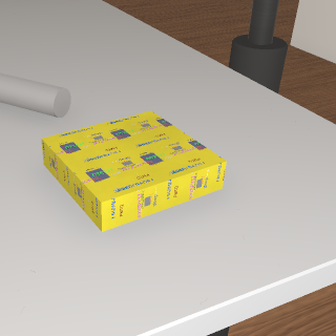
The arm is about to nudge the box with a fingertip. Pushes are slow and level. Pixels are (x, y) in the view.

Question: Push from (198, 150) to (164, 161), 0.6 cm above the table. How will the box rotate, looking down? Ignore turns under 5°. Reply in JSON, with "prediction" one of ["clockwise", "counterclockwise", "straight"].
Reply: {"prediction": "straight"}

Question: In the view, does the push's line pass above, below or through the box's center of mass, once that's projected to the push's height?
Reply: Through it

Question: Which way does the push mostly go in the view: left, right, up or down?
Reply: left
